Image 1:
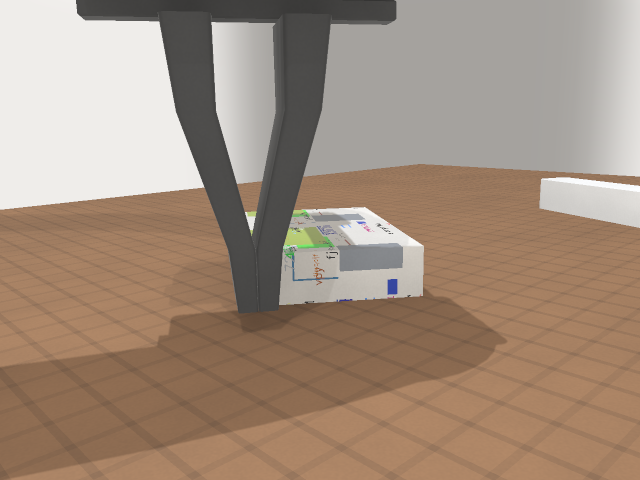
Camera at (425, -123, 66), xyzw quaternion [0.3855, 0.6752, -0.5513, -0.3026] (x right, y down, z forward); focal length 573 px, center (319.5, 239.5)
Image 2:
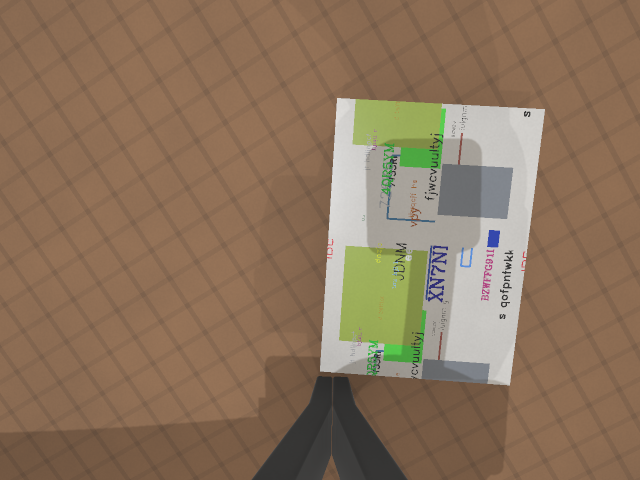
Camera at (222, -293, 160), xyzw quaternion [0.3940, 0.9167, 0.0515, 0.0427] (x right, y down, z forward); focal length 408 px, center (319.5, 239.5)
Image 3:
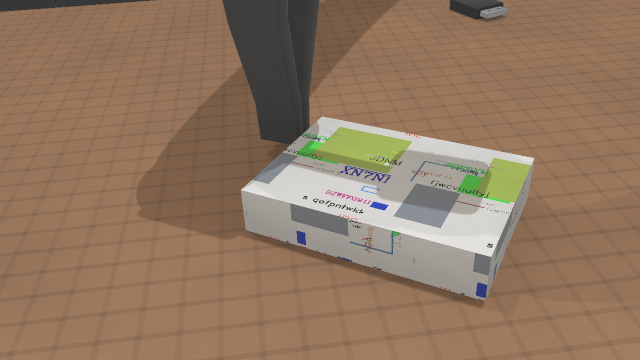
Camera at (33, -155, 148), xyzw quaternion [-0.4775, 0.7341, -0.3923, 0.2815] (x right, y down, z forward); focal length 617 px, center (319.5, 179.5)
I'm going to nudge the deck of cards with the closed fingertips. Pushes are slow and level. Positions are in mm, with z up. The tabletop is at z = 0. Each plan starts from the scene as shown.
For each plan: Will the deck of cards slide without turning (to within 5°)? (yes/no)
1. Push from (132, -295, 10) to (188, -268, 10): yes
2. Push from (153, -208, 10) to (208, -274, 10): no
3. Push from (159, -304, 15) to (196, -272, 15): yes
